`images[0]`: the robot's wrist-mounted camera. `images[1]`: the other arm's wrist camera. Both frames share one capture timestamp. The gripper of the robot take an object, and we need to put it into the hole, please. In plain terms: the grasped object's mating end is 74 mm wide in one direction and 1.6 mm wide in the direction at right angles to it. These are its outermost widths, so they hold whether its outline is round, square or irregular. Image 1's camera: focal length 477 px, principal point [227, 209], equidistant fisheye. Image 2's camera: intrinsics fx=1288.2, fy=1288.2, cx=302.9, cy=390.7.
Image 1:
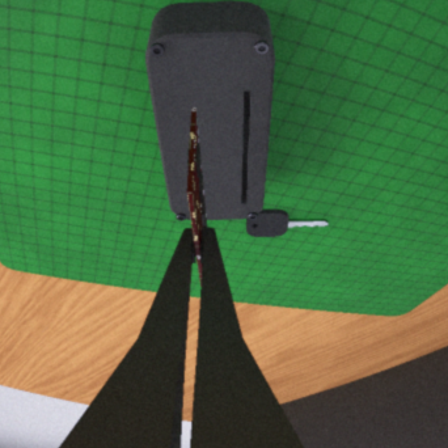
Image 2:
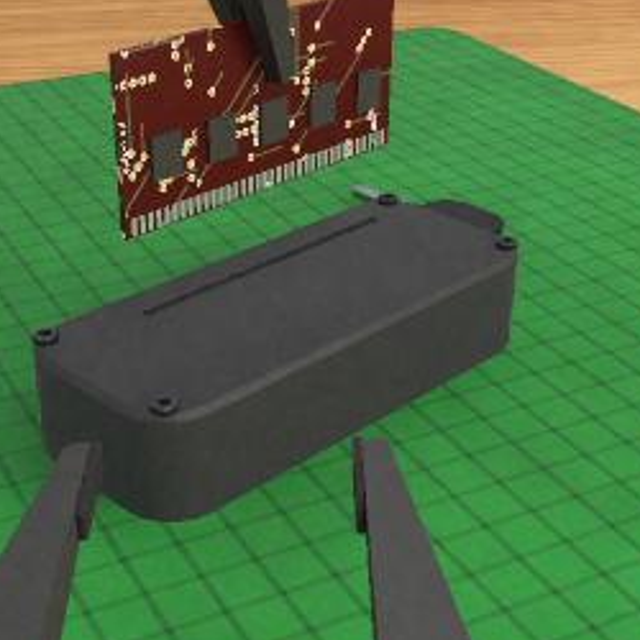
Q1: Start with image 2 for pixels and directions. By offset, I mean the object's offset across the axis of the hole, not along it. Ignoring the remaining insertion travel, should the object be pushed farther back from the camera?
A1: Yes.

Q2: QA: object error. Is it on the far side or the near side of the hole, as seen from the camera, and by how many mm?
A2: Near side, 26.4 mm
